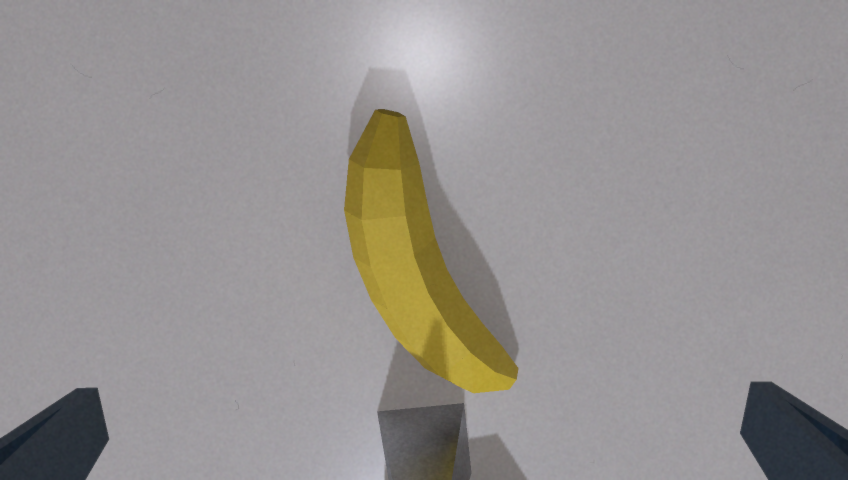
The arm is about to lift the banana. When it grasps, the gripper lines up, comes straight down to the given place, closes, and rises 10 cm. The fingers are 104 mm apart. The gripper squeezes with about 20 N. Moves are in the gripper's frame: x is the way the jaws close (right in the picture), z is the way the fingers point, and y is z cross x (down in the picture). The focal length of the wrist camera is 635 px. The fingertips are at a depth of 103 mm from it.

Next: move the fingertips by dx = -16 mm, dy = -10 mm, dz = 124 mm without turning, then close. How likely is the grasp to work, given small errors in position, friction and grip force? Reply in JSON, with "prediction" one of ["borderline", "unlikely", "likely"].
{"prediction": "borderline"}
